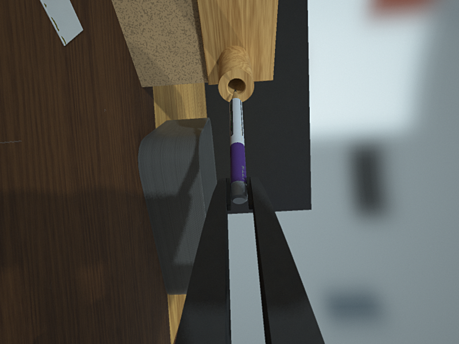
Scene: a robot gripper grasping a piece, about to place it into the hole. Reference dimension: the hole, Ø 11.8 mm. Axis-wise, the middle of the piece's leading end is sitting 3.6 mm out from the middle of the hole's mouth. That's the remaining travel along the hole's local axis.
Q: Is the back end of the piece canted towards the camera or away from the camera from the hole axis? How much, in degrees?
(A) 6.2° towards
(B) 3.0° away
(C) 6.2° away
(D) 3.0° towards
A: C
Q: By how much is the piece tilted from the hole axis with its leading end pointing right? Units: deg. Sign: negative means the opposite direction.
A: 1.1
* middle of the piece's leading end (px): [235, 89]
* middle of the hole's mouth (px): [236, 87]
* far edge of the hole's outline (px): [236, 95]
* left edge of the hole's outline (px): [227, 87]
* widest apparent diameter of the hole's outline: 17 px
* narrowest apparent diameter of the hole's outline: 16 px
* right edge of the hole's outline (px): [244, 86]
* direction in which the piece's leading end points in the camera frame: [-0.01, -0.80, 0.60]
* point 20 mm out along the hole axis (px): [237, 102]
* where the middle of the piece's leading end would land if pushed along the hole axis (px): [234, 87]
